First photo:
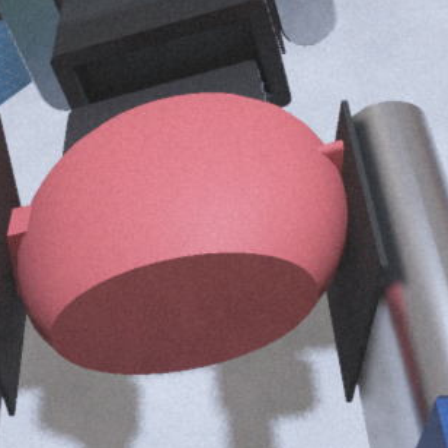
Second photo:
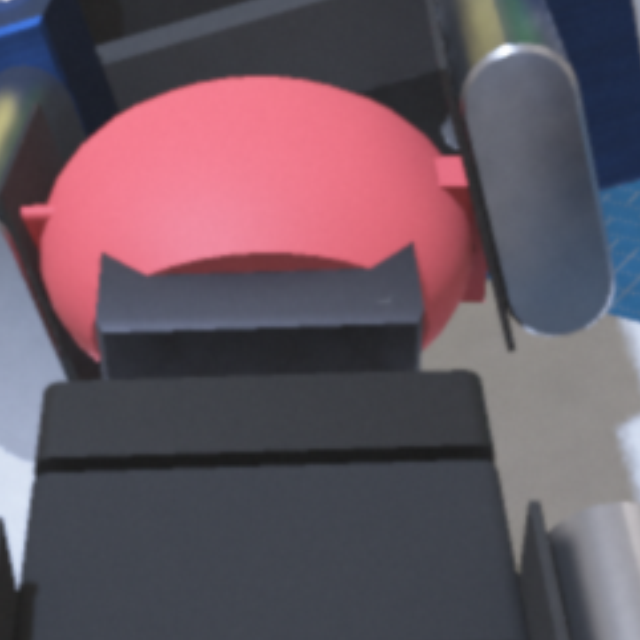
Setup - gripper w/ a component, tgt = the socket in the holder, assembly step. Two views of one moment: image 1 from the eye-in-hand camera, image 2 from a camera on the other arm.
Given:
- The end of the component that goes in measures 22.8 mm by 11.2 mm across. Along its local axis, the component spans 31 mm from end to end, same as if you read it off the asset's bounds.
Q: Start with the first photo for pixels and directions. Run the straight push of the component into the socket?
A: Yes. It's lined up and straight, so guide it straight in.
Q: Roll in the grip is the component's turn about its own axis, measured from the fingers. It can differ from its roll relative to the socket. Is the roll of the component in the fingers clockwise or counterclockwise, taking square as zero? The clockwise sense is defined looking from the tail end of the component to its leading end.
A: Counterclockwise
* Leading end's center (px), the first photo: [174, 120]
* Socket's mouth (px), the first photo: [173, 81]
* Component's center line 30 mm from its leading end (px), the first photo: [182, 310]
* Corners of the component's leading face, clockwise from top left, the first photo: [74, 108], [250, 59], [272, 131], [104, 175]
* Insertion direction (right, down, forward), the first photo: [-0.03, -0.55, 0.83]
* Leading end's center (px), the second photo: [262, 386]
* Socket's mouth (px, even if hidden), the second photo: [265, 470]
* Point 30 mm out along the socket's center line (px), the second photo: [257, 216]
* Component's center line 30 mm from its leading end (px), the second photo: [254, 158]
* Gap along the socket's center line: 9 mm
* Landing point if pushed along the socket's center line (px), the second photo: [264, 469]
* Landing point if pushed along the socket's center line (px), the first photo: [173, 81]
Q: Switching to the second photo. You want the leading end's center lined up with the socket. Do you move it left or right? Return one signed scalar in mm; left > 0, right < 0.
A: 0
